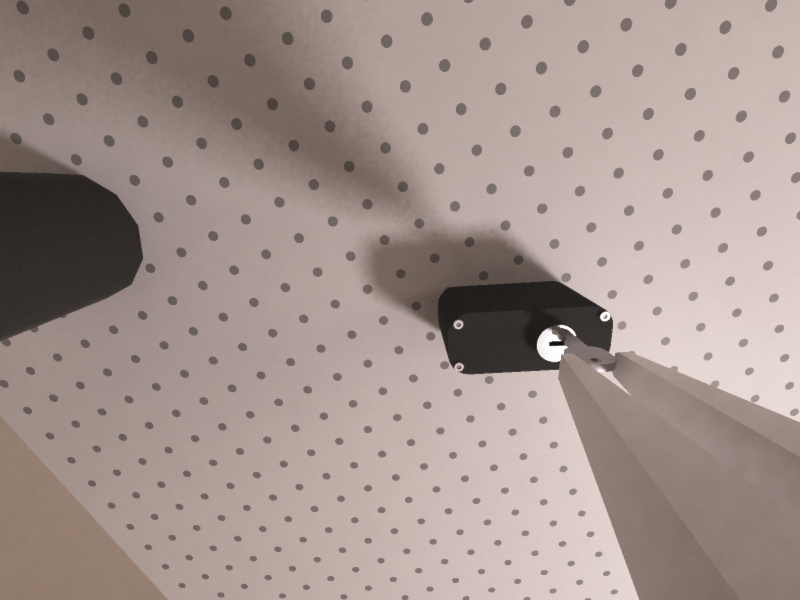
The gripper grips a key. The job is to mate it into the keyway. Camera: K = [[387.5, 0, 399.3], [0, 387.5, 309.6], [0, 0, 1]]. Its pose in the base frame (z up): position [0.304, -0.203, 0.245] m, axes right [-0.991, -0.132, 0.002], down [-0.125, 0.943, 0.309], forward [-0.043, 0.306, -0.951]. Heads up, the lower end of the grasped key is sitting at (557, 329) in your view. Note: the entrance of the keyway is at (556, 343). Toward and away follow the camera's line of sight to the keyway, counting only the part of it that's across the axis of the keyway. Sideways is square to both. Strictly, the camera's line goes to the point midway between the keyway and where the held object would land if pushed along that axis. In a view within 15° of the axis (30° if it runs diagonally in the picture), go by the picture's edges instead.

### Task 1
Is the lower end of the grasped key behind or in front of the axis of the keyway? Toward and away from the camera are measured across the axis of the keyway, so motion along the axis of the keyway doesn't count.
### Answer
In front
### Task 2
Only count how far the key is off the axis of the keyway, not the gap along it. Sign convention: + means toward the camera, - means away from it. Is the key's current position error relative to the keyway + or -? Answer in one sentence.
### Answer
The error is +.
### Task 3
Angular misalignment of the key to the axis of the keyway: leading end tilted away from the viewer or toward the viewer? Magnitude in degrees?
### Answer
Away, 1°
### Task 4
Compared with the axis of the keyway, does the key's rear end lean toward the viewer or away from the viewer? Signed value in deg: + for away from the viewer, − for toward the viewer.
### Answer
-1
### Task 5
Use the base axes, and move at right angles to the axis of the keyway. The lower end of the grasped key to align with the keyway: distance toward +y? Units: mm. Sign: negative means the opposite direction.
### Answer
+8
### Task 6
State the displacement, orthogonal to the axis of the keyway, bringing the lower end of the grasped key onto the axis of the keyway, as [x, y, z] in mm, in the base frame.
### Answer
[-1.8, 7.6, 0.0]
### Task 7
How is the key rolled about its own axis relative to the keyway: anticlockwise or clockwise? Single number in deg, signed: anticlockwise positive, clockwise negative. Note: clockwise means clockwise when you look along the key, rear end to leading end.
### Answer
-2
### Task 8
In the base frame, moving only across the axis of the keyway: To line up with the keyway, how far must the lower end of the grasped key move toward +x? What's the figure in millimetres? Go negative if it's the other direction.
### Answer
-2
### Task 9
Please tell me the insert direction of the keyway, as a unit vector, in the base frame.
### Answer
[0.00, 0.00, -1.00]
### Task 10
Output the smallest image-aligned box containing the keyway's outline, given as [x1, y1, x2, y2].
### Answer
[548, 340, 564, 346]
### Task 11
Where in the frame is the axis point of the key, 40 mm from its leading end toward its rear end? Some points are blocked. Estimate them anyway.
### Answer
(594, 363)
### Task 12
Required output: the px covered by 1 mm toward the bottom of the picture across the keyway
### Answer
2.0
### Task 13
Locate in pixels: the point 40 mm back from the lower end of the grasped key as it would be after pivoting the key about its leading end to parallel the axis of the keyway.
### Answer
(595, 364)
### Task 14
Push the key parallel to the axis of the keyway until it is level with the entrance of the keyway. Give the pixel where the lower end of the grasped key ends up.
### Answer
(557, 329)
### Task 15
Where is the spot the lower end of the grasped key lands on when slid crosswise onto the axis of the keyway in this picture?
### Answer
(556, 343)
